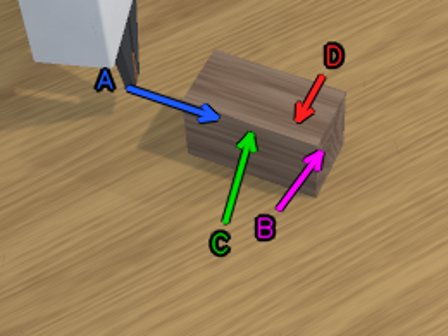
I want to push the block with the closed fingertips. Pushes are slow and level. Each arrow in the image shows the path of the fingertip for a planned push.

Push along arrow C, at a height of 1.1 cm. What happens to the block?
It slides, and turns clockwise by about 35° (seen from above).
